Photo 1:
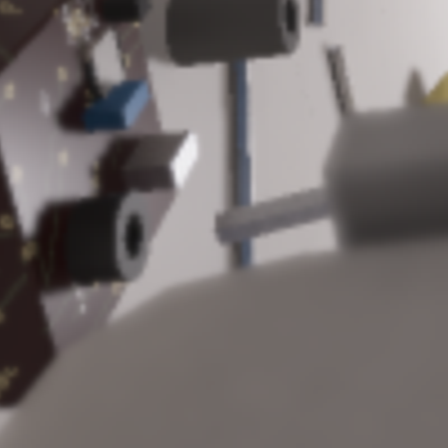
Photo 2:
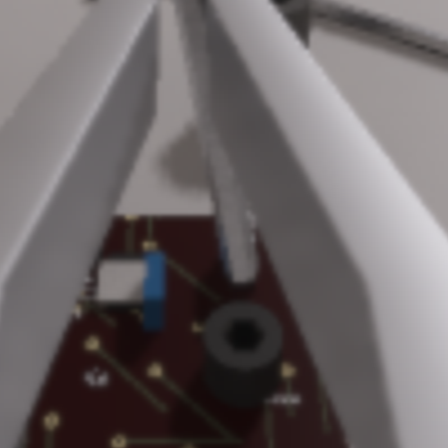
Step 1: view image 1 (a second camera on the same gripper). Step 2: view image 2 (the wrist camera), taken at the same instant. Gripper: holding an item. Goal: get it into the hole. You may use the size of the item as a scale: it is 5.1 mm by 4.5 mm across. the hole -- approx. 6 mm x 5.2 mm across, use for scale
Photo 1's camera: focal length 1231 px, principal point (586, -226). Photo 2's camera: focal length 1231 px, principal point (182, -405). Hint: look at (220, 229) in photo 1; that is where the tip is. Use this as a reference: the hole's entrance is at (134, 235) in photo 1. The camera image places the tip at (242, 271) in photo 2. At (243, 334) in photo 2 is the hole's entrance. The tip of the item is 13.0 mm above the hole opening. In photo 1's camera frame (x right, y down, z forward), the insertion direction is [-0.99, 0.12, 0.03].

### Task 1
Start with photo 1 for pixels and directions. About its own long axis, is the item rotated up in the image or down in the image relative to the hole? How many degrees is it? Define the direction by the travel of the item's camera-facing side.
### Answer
Can't tell exactly from this view: probably between 19.0° up and 18.0° down. A closer look or another angle would help.

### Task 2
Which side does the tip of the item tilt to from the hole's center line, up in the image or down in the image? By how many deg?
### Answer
7.8° down

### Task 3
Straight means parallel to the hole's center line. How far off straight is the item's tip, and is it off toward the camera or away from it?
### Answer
5.4°, away from the camera

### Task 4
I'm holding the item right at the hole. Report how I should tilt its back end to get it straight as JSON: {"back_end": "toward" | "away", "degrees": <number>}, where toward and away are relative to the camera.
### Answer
{"back_end": "away", "degrees": 5.4}
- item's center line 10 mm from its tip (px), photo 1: (286, 212)
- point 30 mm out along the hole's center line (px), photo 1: (340, 213)
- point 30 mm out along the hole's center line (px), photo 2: (246, 169)
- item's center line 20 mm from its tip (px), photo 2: (221, 160)
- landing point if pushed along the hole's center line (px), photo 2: (241, 341)
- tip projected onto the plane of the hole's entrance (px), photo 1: (130, 238)

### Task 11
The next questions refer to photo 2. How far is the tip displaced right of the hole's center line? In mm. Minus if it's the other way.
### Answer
-0.3

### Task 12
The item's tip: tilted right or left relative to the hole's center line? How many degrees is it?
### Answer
9.4° right

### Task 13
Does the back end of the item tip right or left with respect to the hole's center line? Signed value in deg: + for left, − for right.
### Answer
9.4
